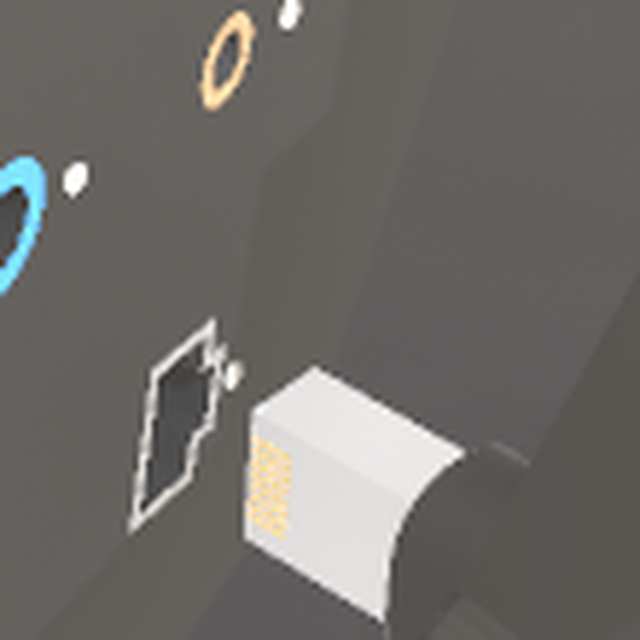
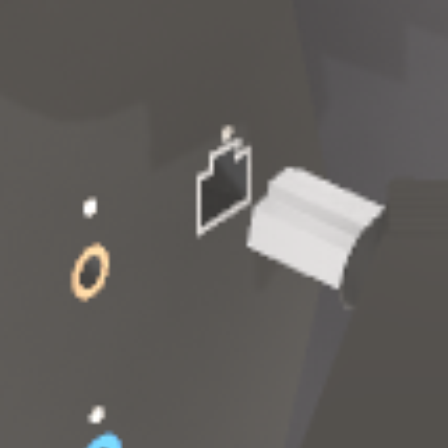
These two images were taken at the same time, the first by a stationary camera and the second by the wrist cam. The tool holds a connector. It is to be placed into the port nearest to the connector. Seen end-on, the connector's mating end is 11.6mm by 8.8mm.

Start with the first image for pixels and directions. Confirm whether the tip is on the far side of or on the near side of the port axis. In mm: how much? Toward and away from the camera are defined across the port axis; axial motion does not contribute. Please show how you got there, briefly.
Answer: The first image: tip at [276, 451], port at [172, 425]
The second image: tip at [272, 206], port at [224, 189]
Let g be the gap along the axis, d the offset away from the first image's camera, and s the offset downward in the first image
s ≈ -1.1 mm
In the first image it looks 7.5 mm out along the axis: 0.93 g + 0.36 d = 7.5
In the second image it looks 0.6 mm across the axis (down is positive): -0.99 d + 0.14 s = 0.6
Solving: g = 8.4 mm, d = -0.8 mm
Final answer: near side, 0.8 mm
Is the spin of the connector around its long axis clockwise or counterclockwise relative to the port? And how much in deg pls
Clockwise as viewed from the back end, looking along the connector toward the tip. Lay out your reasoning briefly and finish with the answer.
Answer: Across its tip, its midline runs from [235, 481] to [316, 422]
Matched to the port, that would run from [235, 474] to [315, 429]
So it's rolled about 8° counterclockwise
Final answer: counterclockwise, 8 degrees
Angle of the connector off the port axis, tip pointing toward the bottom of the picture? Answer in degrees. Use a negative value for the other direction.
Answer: -7
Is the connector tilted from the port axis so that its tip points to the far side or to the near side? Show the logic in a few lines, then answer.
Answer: If it were straight, the connector would be seen about 71° from end-on
It's seen about 62° from end-on
Its back end leans 71 - 62 = 9° to the near side, so its tip points to the far side
Final answer: far side
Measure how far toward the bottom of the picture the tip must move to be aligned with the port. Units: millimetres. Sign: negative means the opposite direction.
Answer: 1.1
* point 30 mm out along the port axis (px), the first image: [549, 579]
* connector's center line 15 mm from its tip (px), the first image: [442, 548]
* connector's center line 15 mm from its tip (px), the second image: [368, 250]
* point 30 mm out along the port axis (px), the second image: [421, 239]
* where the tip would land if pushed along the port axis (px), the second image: [219, 192]
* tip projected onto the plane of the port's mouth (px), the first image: [174, 410]
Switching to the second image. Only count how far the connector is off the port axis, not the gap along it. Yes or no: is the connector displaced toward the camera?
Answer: Yes
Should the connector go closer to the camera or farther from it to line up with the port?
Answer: Farther
